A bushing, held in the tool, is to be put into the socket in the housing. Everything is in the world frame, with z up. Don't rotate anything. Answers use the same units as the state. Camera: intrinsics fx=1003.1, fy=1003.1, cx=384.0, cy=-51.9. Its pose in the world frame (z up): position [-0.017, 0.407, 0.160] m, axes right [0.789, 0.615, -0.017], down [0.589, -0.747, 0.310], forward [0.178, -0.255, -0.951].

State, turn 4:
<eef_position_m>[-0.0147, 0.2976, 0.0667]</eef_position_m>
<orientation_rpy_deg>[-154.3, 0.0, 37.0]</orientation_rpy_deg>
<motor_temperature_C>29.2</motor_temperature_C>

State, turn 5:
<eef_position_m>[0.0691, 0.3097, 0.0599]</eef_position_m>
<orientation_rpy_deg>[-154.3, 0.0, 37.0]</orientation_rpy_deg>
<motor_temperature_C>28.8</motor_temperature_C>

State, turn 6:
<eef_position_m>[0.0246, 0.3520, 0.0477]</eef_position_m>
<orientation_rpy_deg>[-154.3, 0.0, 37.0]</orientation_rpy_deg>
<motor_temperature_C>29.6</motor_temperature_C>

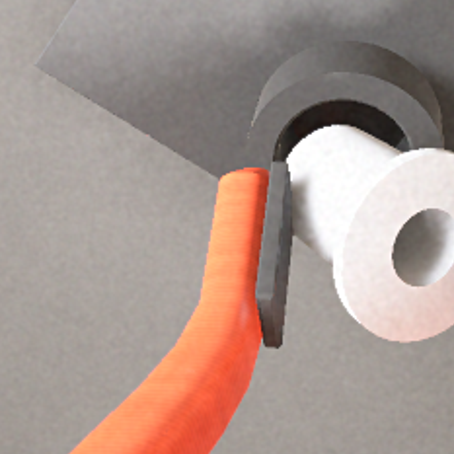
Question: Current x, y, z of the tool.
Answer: [0.0246, 0.3520, 0.0477]
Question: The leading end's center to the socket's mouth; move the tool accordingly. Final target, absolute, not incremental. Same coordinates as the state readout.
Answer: [0.0271, 0.3504, 0.0372]
